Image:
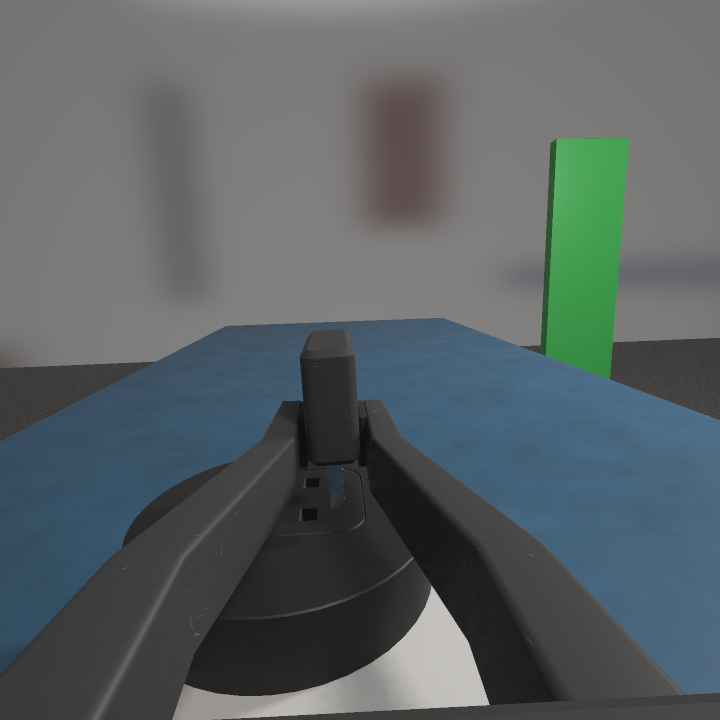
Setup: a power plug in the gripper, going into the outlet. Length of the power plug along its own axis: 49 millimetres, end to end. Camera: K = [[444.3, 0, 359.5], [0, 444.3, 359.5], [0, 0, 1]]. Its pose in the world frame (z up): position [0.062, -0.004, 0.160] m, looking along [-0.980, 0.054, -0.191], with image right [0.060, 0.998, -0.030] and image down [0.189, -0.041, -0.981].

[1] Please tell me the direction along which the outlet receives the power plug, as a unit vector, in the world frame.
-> [0.00, 0.00, -1.00]
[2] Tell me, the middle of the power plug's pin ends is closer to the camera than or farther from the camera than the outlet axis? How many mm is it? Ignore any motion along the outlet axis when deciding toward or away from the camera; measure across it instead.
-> Closer, 8.9 mm
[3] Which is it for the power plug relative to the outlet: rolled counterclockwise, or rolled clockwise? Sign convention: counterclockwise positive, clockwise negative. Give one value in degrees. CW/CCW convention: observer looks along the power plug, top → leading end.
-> 0
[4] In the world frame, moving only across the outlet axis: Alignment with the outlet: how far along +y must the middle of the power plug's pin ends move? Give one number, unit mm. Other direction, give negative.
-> -9.4
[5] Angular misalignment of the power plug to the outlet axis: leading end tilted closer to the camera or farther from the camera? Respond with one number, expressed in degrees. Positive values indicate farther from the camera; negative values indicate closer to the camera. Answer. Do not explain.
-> 0
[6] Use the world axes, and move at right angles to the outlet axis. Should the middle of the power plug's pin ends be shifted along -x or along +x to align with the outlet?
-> -x
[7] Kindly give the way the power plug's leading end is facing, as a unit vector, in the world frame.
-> [0.00, 0.02, -1.00]
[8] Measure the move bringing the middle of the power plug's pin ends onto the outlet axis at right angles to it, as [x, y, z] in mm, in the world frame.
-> [-8.5, -9.4, 0.0]
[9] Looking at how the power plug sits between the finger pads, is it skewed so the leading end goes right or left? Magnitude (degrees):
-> Right, 3°
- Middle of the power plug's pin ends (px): (337, 487)
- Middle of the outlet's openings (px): (310, 496)
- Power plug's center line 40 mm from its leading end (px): (329, 366)
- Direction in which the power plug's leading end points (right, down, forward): [0.05, 0.98, 0.19]
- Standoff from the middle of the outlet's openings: 7.1 mm
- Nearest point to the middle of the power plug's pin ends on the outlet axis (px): (309, 477)
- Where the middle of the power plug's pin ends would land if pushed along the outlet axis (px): (338, 507)
